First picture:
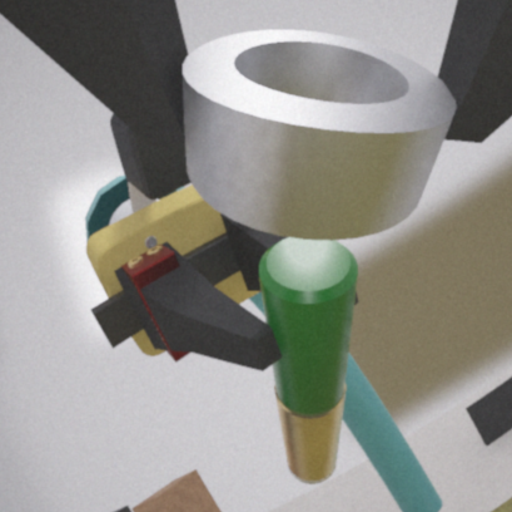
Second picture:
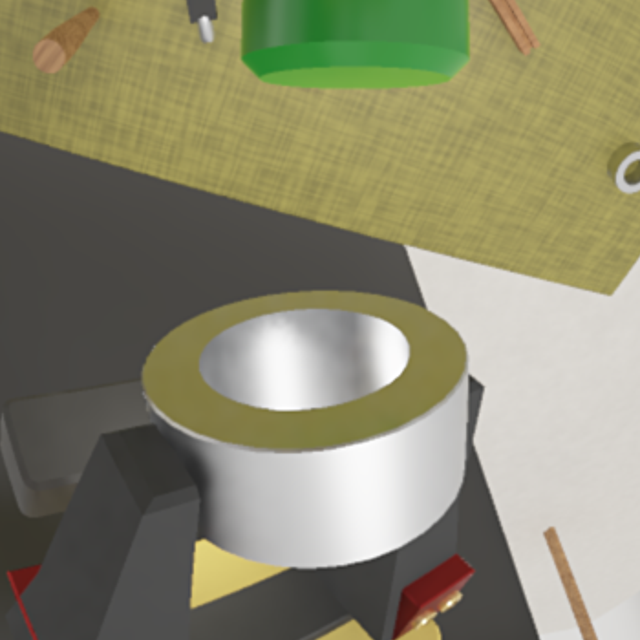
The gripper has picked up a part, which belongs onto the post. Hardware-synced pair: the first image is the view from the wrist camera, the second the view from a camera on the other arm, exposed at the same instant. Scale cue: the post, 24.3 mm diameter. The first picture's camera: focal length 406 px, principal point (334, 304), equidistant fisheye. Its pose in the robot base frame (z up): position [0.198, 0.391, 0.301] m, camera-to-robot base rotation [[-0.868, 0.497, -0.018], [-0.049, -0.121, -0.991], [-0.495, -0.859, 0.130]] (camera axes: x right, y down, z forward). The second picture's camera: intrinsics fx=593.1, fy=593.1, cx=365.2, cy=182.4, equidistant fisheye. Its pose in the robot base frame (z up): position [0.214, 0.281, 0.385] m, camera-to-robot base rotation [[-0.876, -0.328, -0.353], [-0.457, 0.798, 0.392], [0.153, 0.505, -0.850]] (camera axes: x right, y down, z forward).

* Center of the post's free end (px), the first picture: (308, 260)
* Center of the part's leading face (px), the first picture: (307, 159)
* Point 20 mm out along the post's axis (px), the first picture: (308, 189)
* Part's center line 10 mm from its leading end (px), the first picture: (315, 107)
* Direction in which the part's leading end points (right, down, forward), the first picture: [-0.17, 0.59, 0.79]
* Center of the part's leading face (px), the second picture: (303, 351)
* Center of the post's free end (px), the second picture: (355, 79)
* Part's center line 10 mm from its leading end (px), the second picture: (309, 417)
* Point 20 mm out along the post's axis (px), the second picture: (355, 266)
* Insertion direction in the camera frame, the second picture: [0.00, -1.00, -0.06]
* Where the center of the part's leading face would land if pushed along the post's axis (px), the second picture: (300, 86)
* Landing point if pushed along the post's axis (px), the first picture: (307, 289)

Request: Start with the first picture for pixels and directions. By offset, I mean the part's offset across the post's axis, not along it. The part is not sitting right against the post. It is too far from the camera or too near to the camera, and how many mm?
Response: Too near to the camera, by 9.8 mm.

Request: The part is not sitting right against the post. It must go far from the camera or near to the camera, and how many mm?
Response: Far from the camera, by 9.8 mm.

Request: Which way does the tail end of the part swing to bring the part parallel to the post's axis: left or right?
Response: Left

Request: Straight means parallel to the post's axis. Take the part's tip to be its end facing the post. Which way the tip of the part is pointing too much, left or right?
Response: It points too much to the left.

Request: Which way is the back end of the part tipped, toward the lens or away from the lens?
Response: Toward the lens

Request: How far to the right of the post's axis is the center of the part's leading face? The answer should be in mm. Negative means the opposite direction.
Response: -0.2

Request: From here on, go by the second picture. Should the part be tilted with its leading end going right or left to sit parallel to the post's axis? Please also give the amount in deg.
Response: 3° right

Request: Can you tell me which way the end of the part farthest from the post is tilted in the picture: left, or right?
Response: Right
